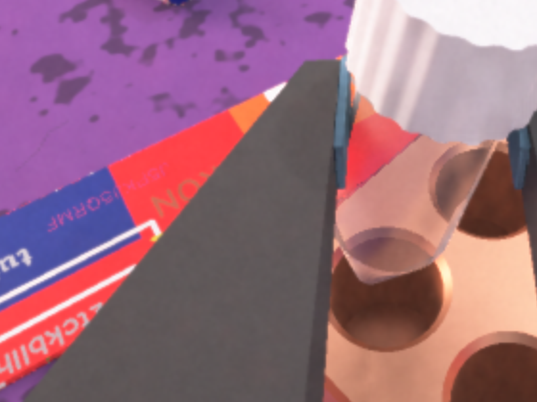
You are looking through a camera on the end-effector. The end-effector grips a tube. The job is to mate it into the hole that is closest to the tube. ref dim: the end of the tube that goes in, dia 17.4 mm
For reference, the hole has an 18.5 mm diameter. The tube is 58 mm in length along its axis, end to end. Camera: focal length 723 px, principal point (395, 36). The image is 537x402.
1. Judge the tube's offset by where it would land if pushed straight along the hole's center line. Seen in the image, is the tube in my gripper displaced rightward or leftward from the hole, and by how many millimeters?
Leftward, 2.5 mm
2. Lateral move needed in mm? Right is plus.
2.5 mm
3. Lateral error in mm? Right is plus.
-2.5 mm
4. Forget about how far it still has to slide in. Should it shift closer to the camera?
No
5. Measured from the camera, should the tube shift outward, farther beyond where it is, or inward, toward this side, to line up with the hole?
Outward
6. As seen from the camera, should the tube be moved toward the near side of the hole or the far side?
far
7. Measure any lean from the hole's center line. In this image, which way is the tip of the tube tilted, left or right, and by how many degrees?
Left, 12 degrees
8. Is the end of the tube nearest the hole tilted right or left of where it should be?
left
